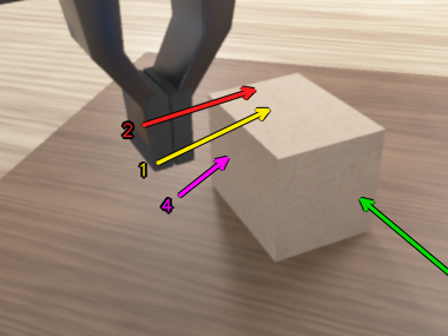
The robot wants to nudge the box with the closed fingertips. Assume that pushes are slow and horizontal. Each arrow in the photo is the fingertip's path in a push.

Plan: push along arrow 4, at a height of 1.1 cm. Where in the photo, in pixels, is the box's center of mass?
(287, 160)

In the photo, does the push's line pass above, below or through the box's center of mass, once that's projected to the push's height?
Above it

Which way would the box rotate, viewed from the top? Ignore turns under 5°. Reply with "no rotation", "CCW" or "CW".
CW
